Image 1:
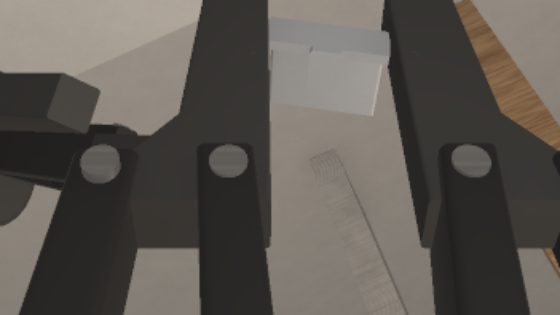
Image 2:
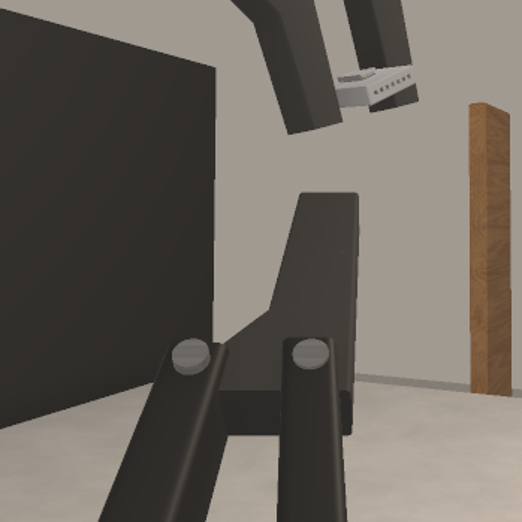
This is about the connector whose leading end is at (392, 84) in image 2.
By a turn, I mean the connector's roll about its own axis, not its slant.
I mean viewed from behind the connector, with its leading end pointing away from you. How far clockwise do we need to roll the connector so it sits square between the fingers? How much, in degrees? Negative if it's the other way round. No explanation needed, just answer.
-9
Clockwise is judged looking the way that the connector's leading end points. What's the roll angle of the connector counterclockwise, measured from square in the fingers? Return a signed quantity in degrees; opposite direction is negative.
-9
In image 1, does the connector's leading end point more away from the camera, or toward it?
away
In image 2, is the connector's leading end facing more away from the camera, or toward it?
toward
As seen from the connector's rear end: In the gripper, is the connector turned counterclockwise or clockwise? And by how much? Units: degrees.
9° clockwise
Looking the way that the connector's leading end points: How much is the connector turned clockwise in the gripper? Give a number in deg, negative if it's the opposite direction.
+9
